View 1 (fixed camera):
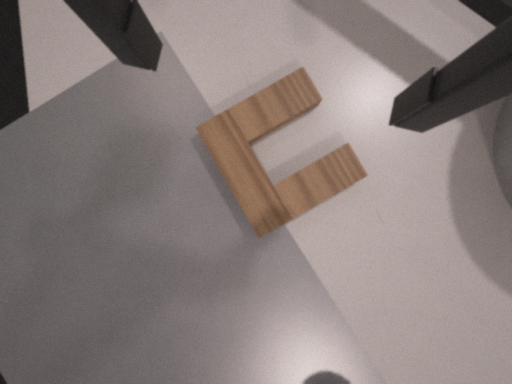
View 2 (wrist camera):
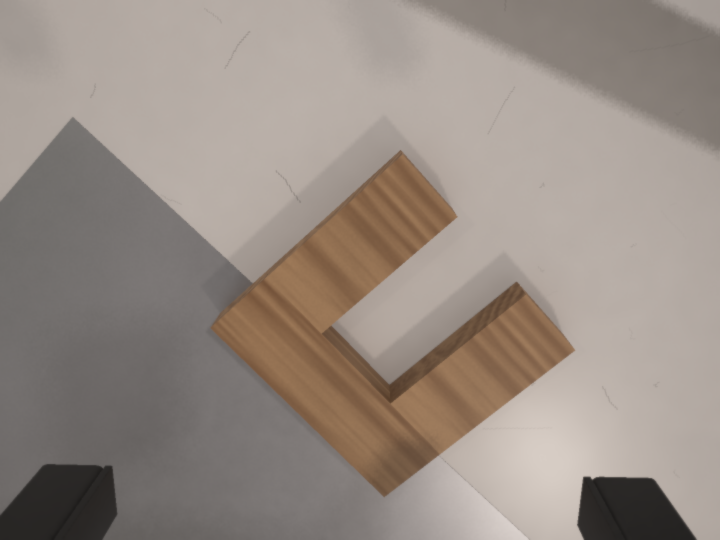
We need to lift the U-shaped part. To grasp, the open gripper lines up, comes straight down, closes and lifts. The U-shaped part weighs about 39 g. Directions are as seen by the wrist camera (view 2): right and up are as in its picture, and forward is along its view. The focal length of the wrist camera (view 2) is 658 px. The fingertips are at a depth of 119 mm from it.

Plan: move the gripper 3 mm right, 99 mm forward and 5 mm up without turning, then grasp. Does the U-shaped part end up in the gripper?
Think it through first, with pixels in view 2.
Open fingertips: [236, 376] and [490, 381]
Their height above the table: 7 mm
Way in: a finger hits the U-shaped part at [534, 380].
Answer: No

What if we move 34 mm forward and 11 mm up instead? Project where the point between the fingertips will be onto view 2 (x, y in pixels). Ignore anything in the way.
[349, 397]

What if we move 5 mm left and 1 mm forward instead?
[318, 492]
